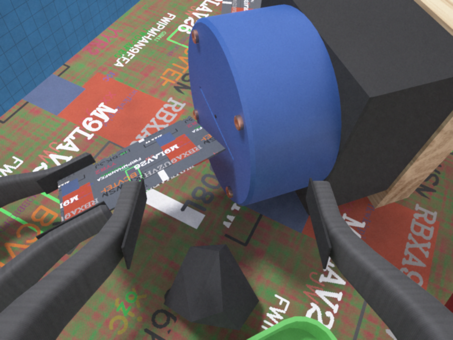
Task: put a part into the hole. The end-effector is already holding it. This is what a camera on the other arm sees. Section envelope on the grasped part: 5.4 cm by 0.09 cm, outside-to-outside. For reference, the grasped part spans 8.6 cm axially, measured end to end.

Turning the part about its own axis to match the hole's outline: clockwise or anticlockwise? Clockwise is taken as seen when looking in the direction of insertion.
clockwise

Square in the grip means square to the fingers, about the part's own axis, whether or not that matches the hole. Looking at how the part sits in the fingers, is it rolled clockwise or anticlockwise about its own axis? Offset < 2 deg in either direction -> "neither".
neither

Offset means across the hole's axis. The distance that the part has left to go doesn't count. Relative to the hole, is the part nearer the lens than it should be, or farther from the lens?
Farther

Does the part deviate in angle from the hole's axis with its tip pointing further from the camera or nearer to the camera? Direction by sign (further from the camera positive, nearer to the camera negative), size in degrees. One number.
-1

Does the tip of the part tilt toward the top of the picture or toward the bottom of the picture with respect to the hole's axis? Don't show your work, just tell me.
up

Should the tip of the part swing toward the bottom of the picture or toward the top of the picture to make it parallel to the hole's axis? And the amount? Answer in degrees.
down, 13 deg

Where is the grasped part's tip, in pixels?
[206, 130]

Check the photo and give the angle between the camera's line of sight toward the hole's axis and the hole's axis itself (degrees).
76 deg

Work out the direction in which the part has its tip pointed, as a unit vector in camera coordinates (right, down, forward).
[0.86, -0.47, 0.20]

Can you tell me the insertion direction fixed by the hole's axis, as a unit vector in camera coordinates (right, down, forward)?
[0.93, -0.26, 0.24]

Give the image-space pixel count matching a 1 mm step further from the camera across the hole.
0.5

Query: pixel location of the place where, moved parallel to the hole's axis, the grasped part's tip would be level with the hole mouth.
[215, 128]

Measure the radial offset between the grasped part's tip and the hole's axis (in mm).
6.2 mm

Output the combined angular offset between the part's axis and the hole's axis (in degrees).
13 deg
